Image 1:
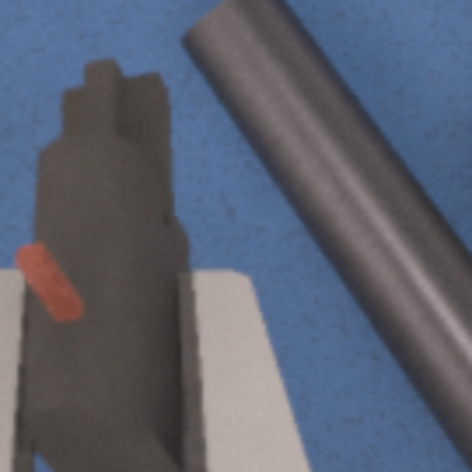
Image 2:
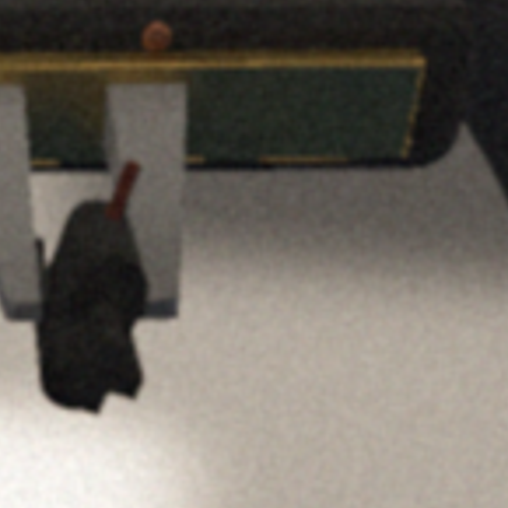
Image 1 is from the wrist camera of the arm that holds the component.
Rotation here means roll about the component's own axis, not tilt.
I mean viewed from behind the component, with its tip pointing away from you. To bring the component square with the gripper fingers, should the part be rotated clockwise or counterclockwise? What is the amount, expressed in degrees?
Clockwise, 19 degrees
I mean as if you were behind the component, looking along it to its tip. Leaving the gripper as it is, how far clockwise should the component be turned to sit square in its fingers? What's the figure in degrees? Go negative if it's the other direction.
+19
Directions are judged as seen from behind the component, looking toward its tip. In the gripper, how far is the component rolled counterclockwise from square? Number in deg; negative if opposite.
+19
